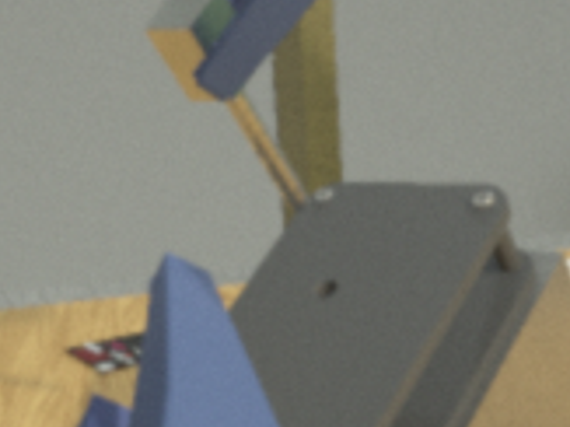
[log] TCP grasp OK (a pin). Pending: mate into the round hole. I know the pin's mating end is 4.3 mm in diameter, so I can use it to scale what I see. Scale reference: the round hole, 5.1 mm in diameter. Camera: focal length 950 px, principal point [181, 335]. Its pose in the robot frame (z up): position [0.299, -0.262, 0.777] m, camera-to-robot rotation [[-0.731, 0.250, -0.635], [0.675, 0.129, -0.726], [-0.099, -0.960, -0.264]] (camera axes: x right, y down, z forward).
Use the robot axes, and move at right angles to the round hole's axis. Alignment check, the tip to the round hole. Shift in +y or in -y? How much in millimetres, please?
-y, 3 mm
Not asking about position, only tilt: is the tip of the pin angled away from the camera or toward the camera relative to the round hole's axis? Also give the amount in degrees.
away, 7 deg
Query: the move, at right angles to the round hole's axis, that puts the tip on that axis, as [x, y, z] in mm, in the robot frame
[2.5, -3.3, -1.7]
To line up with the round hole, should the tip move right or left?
left
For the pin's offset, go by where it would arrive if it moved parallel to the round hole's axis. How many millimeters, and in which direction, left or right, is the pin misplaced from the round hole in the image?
4 mm, right
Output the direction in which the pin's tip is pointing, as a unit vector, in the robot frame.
[-0.64, -0.09, -0.76]
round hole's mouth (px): [325, 289]
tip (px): [300, 205]
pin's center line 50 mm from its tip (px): [182, 10]
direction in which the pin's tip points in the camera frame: [0.48, 0.56, 0.67]
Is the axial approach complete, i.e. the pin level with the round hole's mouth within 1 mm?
no
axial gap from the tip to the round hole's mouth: 22 mm
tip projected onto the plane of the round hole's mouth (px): [344, 280]
